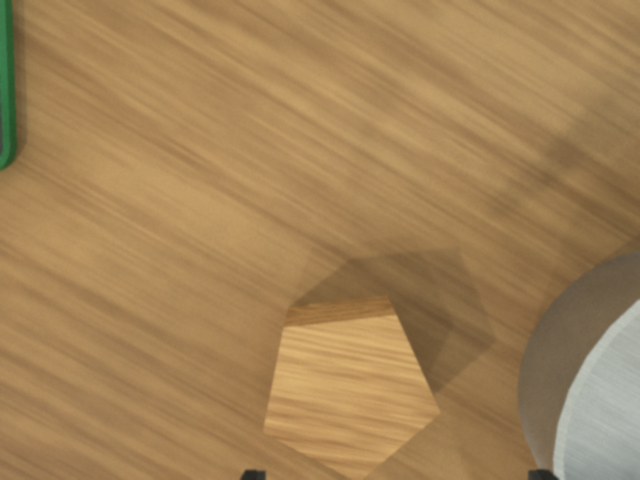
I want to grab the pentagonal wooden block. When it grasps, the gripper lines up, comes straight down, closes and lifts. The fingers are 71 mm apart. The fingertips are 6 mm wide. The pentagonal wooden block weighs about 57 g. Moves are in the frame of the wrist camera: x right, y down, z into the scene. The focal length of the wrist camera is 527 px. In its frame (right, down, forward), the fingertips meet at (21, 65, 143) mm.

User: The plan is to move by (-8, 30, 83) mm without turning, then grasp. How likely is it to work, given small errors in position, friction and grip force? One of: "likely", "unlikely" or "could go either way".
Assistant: unlikely

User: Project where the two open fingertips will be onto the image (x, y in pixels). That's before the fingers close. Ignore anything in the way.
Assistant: (266, 461) and (432, 461)
